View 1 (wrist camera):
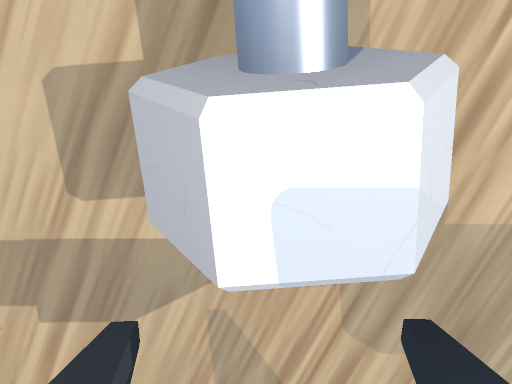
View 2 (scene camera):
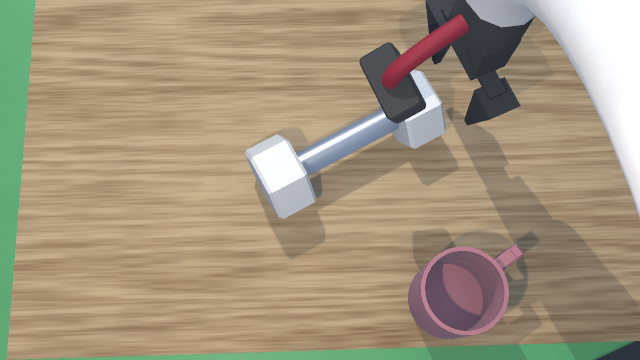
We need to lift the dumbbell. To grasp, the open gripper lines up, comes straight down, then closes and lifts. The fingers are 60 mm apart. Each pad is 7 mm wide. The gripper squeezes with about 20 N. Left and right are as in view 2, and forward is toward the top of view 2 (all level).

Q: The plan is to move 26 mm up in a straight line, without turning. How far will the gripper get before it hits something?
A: All the way
